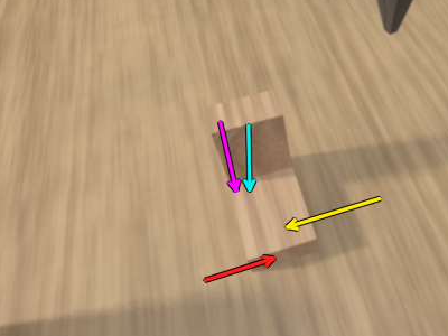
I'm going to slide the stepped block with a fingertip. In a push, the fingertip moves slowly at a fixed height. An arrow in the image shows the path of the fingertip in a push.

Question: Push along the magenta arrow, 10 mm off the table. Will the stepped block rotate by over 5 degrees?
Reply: Yes.
